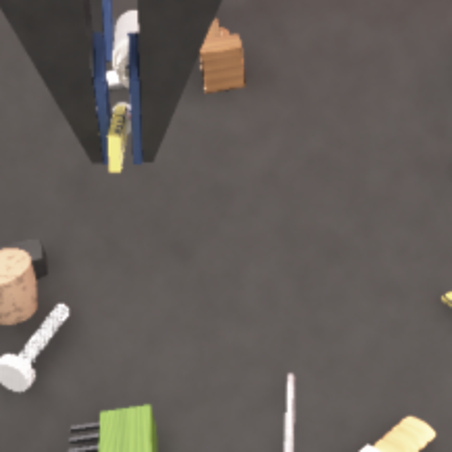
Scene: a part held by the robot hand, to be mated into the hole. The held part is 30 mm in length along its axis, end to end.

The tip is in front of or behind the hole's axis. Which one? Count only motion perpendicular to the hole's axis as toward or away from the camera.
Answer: behind

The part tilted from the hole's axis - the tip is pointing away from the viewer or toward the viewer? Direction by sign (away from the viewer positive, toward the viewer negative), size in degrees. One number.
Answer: 6

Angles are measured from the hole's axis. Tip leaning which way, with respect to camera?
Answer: Away from the camera.

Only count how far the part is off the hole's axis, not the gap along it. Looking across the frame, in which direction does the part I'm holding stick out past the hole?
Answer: To the left.

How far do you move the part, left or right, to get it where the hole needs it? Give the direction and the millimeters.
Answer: 2.1 mm right

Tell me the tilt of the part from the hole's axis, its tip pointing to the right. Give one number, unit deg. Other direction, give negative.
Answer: 2

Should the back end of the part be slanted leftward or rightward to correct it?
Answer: It should be slanted rightward.

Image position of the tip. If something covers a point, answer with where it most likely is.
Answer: (123, 113)

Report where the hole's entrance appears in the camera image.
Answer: (134, 72)

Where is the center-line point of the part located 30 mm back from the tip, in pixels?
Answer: (114, 153)

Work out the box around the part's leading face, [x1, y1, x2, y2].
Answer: [112, 102, 133, 123]

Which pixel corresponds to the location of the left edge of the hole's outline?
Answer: (123, 71)

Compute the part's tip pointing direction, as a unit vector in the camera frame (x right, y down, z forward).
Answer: [-0.02, -0.55, 0.83]

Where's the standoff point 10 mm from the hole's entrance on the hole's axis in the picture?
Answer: (133, 86)

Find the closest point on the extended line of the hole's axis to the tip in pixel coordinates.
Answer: (133, 102)

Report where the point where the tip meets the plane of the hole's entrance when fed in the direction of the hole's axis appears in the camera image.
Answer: (125, 82)
